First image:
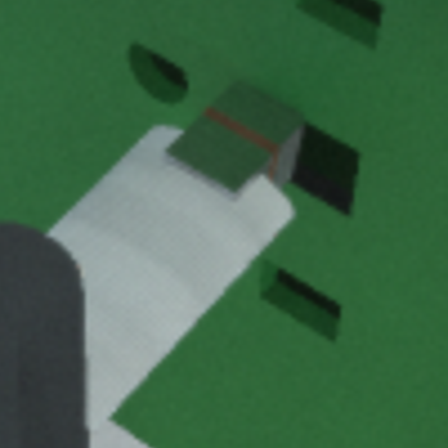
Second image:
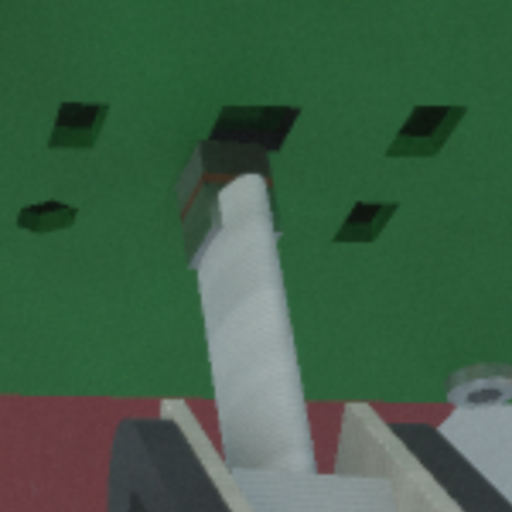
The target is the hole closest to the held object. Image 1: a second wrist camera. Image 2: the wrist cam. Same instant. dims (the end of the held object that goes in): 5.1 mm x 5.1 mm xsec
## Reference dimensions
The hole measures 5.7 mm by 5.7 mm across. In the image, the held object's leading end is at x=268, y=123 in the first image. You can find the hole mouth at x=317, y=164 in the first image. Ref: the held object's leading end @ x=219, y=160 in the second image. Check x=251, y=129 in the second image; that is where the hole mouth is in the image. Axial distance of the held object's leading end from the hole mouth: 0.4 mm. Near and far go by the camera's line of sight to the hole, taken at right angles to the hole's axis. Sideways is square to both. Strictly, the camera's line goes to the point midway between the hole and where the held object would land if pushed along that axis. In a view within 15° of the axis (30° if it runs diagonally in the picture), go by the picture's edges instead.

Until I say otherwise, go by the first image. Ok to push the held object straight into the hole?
No. Tilt the held object's tail end 4° up in the image and 3° farther from the camera, pivoting on its tip. Twist it 5° counterclockwise, as seen from its tail end. Shift the held object 4 mm down in the image and 1 mm closer to the camera. Then slide it straight in.
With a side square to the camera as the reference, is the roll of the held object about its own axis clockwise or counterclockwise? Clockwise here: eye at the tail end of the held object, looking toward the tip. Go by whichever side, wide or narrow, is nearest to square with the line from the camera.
Counterclockwise
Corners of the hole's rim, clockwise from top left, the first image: x=284, y=108, x=360, y=152, x=350, y=218, x=276, y=175
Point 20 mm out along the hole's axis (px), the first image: x=106, y=352
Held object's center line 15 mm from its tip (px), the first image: x=128, y=269
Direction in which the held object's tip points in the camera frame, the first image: [0.60, -0.62, 0.50]
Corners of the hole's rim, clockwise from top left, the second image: x=223, y=105, x=303, y=106, x=278, y=151, x=202, y=150
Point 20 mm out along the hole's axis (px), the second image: x=287, y=374
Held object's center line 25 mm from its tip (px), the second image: x=267, y=454
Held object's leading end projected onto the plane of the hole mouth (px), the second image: x=218, y=156
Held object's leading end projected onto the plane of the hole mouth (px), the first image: x=272, y=120
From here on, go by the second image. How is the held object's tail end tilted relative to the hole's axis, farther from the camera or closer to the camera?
Closer
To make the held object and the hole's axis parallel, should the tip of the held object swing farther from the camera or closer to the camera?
Closer
